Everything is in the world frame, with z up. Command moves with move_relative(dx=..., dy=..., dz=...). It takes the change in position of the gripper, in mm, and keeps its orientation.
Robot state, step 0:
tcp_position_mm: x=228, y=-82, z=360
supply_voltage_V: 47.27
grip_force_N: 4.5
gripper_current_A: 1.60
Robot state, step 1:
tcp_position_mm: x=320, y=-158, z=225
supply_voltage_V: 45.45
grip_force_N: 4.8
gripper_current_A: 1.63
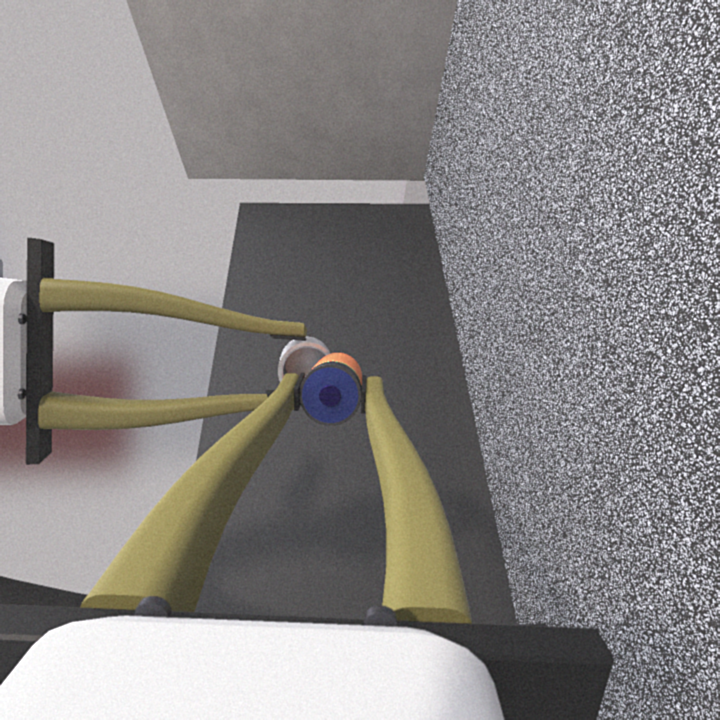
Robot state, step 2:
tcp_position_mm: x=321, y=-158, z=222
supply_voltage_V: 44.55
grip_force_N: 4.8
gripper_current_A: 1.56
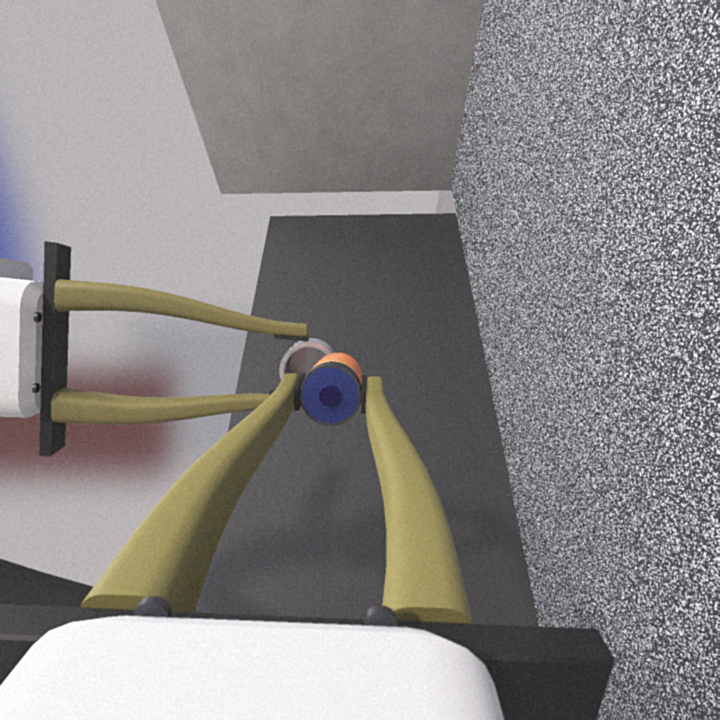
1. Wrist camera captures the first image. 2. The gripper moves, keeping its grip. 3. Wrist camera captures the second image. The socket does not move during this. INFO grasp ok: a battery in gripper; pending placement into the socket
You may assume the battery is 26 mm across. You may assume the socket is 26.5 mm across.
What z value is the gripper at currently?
222 mm
